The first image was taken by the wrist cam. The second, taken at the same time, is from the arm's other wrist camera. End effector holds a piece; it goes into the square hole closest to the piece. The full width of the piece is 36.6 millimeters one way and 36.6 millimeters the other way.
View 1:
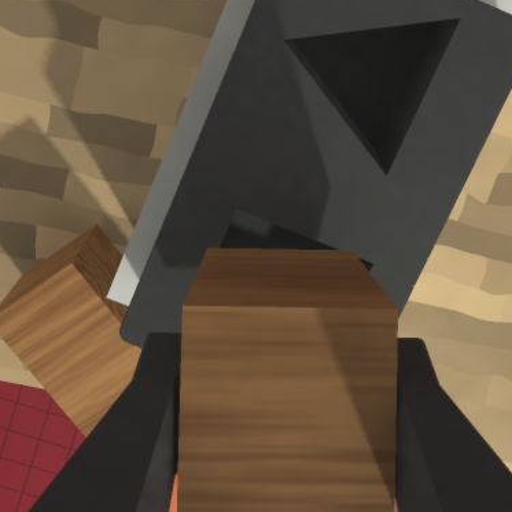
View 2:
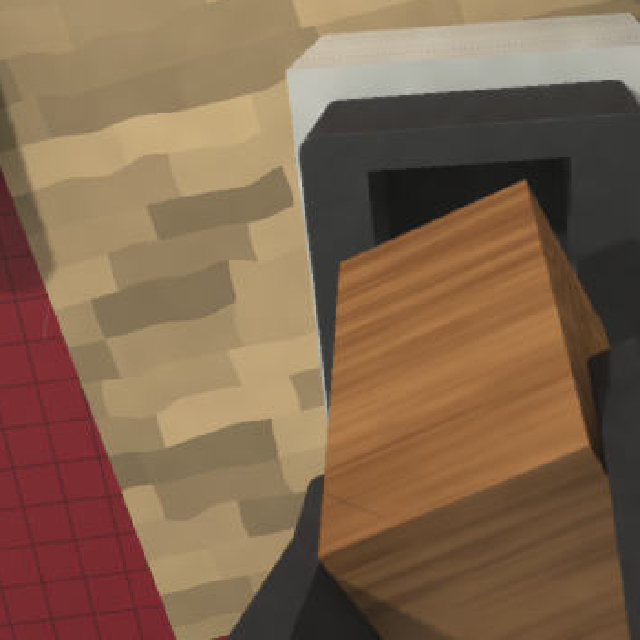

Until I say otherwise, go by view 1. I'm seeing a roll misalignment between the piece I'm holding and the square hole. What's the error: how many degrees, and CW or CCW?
21° CCW
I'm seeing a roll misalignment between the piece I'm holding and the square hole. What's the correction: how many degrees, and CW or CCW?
21° CW
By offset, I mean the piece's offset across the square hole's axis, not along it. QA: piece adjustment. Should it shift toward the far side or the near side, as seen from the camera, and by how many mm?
Far side, 1.2 mm
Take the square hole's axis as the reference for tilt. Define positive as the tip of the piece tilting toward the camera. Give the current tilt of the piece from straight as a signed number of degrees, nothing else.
-14
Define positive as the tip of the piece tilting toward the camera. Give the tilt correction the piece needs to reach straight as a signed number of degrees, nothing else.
14
